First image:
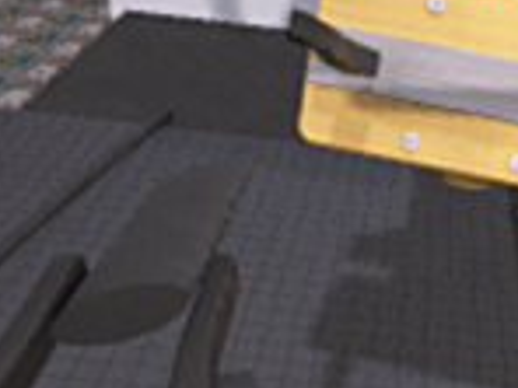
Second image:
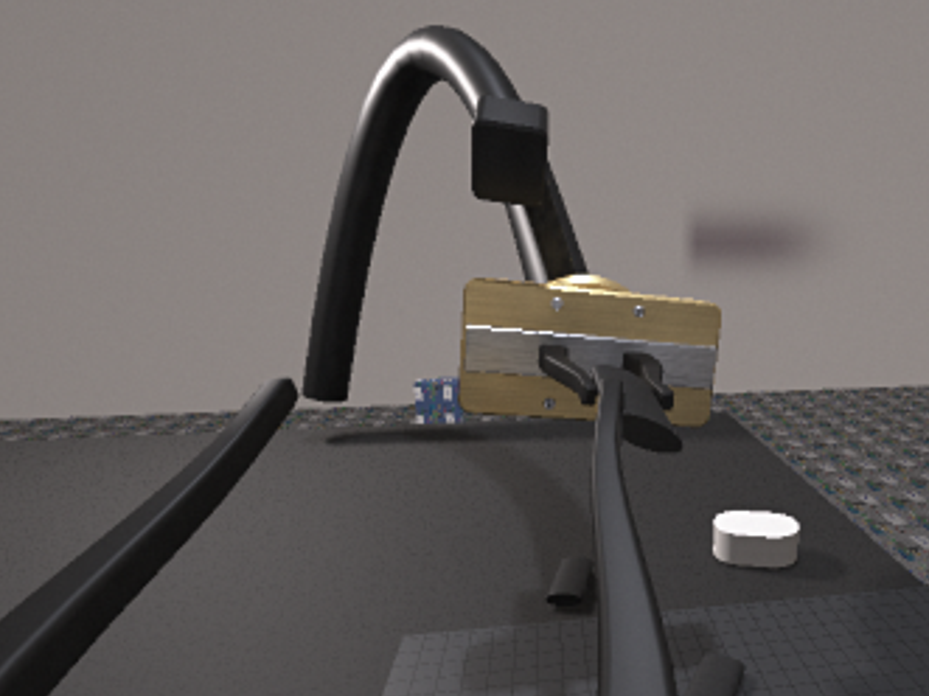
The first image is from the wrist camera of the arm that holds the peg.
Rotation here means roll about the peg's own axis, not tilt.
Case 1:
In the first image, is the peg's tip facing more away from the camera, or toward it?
Away
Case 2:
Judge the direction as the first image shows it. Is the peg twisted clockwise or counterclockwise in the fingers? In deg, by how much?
Counterclockwise, 19 deg
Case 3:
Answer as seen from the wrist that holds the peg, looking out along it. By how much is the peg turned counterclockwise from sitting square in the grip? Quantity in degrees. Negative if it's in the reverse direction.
19
